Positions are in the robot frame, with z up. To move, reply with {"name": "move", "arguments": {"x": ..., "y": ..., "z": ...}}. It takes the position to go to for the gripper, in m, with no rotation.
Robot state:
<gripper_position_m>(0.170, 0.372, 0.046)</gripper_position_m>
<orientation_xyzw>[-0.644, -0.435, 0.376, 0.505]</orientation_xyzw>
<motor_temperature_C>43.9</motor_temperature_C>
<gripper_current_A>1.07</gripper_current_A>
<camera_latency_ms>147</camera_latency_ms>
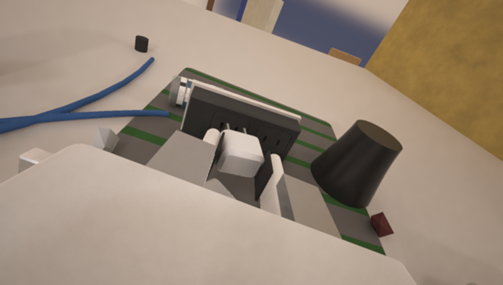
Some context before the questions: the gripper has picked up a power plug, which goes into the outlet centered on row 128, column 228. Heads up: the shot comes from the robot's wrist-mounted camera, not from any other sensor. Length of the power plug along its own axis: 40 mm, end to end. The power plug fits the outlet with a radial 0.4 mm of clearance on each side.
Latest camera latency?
147 ms
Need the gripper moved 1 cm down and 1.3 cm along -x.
{"name": "move", "arguments": {"x": 0.157, "y": 0.372, "z": 0.036}}
